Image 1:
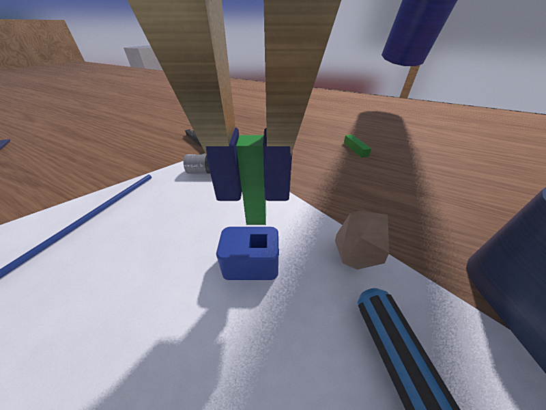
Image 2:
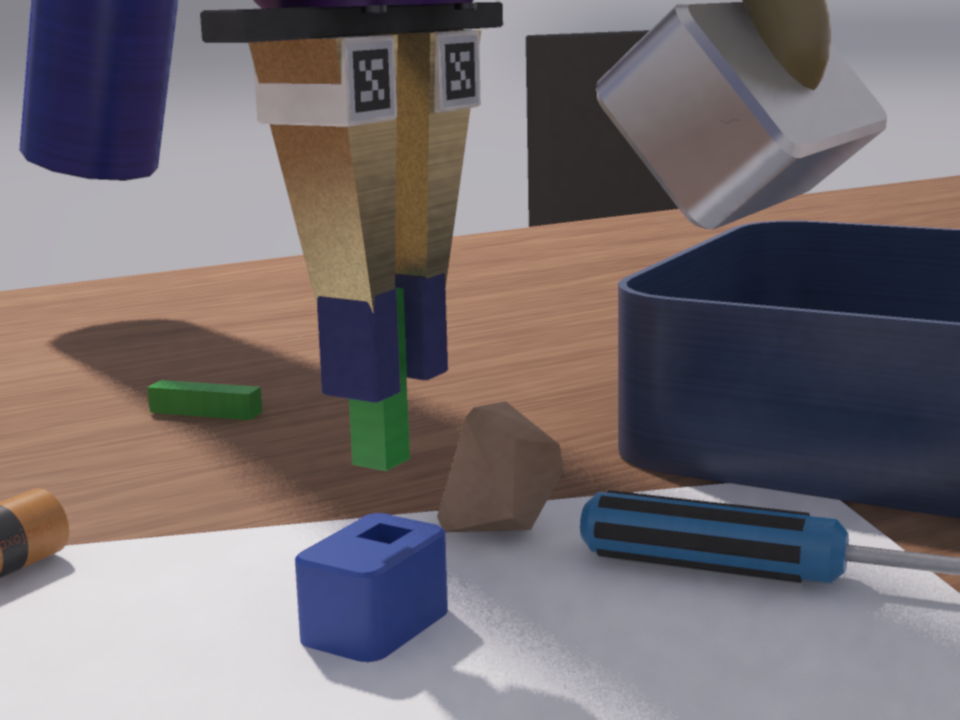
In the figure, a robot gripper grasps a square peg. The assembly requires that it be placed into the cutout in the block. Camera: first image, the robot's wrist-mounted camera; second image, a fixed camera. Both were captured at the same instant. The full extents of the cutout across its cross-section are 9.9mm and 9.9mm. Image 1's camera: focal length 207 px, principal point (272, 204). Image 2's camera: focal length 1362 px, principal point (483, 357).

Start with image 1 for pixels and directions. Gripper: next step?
It's lined up and straight, so slide it straight in.
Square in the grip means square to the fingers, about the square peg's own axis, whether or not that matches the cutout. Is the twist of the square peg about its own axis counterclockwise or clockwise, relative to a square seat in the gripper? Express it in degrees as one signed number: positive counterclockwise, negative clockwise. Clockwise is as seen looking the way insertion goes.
0.0
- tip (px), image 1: (256, 218)
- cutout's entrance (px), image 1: (258, 240)
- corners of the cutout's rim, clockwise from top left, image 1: (250, 234), (267, 234), (267, 248), (248, 248)
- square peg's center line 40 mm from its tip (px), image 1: (251, 141)
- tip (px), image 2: (381, 461)
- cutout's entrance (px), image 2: (384, 533)
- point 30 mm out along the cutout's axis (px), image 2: (379, 411)
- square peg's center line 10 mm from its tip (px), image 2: (379, 420)
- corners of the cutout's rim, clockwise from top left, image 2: (355, 536), (379, 522), (413, 530), (389, 544)
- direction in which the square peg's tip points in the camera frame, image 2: [0.02, 0.97, 0.25]
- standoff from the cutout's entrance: 17.9 mm
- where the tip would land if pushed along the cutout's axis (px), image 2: (384, 533)
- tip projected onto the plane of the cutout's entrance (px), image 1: (258, 240)
